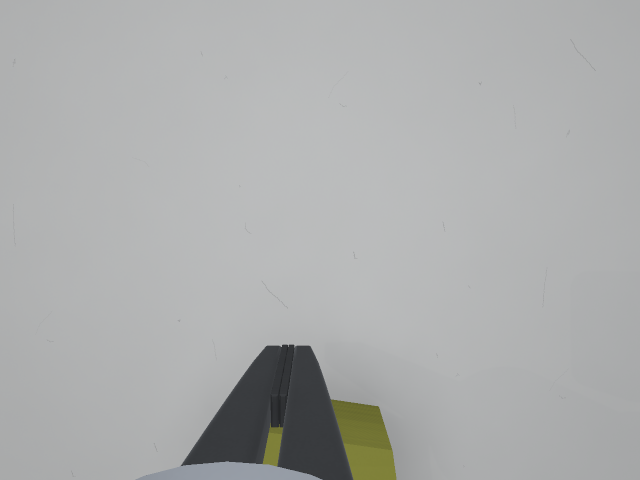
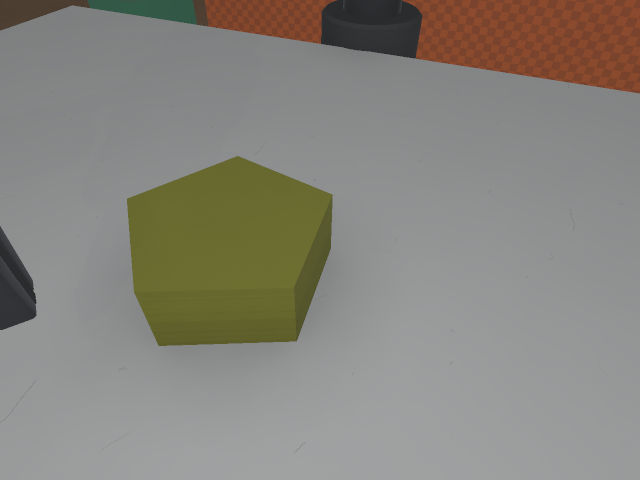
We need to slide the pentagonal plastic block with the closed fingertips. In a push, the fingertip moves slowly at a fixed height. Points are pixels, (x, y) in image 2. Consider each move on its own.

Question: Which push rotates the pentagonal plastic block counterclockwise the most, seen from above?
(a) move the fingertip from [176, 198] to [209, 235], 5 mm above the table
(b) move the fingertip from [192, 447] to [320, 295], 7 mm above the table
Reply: (b)
